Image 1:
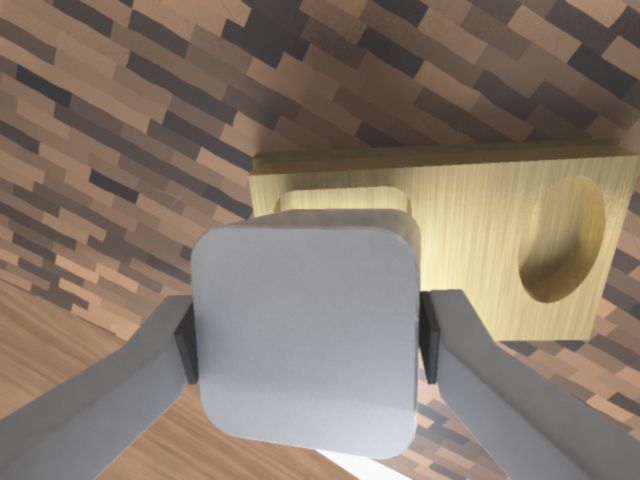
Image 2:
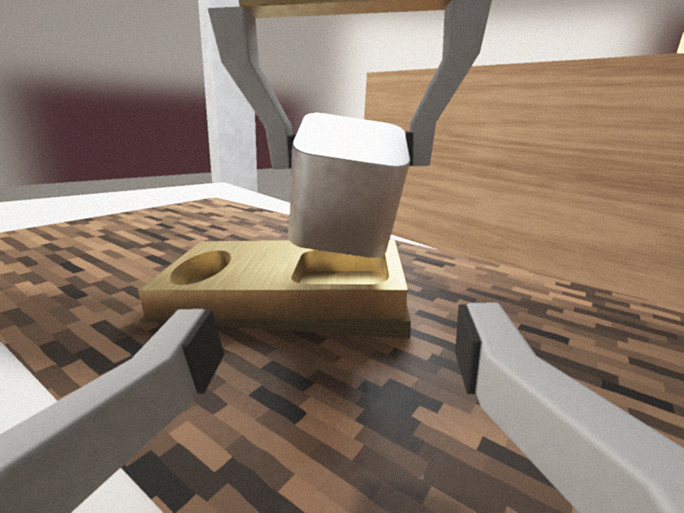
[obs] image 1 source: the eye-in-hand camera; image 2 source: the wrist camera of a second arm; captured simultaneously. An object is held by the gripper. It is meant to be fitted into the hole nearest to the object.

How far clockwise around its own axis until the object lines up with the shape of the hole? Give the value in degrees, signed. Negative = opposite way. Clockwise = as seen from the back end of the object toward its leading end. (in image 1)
0
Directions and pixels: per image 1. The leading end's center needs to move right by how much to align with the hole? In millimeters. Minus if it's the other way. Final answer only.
-0.3
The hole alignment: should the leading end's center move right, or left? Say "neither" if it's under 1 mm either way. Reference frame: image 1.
neither
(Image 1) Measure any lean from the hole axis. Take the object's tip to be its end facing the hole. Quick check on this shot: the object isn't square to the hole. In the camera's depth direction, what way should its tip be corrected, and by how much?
Toward the camera, 17°
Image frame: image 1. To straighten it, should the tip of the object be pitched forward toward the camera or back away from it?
The tip should be pitched forward toward the camera.
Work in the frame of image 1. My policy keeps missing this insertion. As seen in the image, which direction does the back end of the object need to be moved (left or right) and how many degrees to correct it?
Right, 11 degrees
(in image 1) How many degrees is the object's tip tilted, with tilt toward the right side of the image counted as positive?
11°
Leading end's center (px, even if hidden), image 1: (342, 284)
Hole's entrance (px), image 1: (343, 251)
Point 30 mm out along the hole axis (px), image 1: (342, 289)
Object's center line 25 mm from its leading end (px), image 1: (327, 303)
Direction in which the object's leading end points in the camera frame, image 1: [0.26, -0.15, 0.95]
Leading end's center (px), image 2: (340, 225)
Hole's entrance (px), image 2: (341, 264)
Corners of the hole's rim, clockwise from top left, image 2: (303, 250), (384, 249), (391, 283), (287, 284)
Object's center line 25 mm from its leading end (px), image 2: (345, 189)
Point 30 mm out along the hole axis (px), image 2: (340, 219)
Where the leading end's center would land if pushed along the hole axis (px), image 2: (341, 264)
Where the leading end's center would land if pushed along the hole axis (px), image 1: (344, 251)
